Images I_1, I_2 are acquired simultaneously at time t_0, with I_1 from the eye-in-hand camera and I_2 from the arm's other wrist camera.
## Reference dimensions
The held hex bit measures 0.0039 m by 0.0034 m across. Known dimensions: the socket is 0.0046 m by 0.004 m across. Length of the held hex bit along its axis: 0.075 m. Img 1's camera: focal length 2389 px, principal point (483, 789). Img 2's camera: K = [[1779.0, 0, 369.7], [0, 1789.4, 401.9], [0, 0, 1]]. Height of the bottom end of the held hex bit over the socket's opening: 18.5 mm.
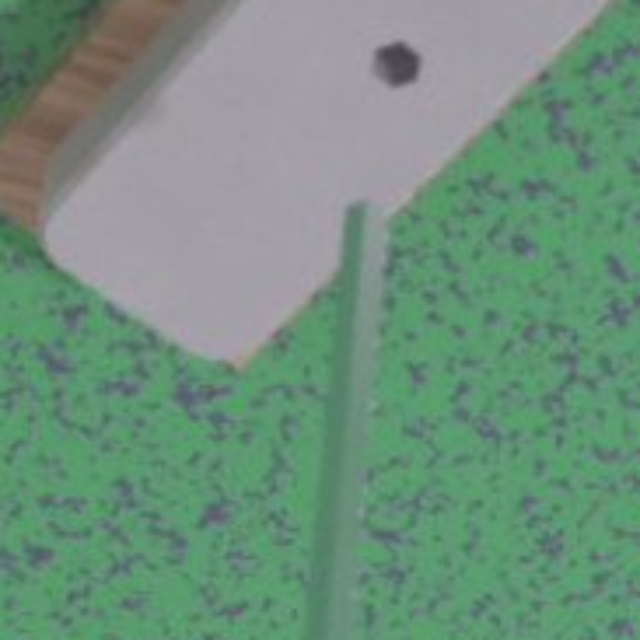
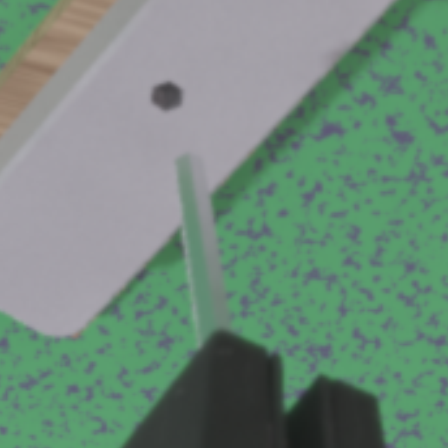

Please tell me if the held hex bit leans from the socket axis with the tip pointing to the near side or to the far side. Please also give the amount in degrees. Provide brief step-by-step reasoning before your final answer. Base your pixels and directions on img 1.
If it were straight, the held hex bit would be seen about 34° from end-on
It's seen about 43° from end-on
Its back end leans 43 - 34 = 9° to the far side, so its tip points to the near side
So: Near side, 9°

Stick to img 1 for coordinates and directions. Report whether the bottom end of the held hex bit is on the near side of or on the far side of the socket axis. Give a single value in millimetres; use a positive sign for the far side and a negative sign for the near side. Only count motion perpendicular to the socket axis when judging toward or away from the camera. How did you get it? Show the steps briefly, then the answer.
Img 1: tip at (366, 215), socket at (396, 65)
Img 2: tip at (188, 166), socket at (167, 96)
Let g be the gap along the axis, d the offset away from img 1's camera, and s the offset to the right in img 1
s ≈ -2.2 mm
In img 1 it looks 11.5 mm out along the axis: 0.52 g + 0.86 d + 0.01 s = 11.5
In img 2 it looks 8.0 mm out along the axis: 0.54 g - 0.84 d = 8.0
Solving: g = 18.4 mm, d = 2.3 mm
So: 2.3

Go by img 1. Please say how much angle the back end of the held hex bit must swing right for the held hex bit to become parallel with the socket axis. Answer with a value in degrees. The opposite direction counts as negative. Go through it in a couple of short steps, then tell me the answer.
Tip at (366, 215)
30 mm back along its center line: (340, 505)
If it were straight, that would be at (358, 461)
The difference has a component of 18.0 px left
At about 13.95 px/mm, that's 18.0 / 13.95 = 1.3 mm
Its back end leans asin(1.3 / 30) = 2° that way, so its tip points right
So: 2
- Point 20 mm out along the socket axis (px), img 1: (394, 202)
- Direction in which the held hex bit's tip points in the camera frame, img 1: [0.04, -0.83, 0.55]
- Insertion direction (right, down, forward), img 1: [-0.02, -0.74, 0.67]
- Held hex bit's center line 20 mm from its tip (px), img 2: (201, 248)
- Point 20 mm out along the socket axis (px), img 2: (170, 190)
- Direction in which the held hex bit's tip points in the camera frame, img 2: [-0.15, -0.55, 0.82]
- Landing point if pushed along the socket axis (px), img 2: (184, 80)
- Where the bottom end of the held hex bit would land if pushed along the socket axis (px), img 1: (369, 88)

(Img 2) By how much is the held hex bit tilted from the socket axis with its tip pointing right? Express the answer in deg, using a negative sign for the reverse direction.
-3
